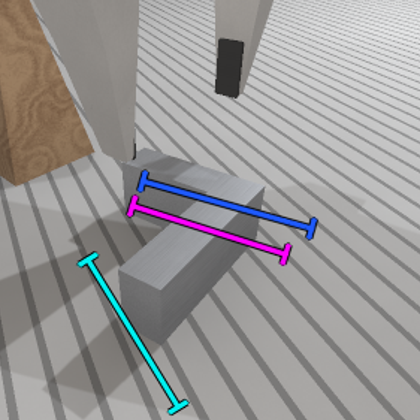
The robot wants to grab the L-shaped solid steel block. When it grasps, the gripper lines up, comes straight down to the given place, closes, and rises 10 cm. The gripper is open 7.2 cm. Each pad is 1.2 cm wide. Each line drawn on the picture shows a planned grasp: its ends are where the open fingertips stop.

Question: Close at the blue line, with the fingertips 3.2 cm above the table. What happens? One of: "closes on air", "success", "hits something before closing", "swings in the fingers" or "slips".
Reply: closes on air
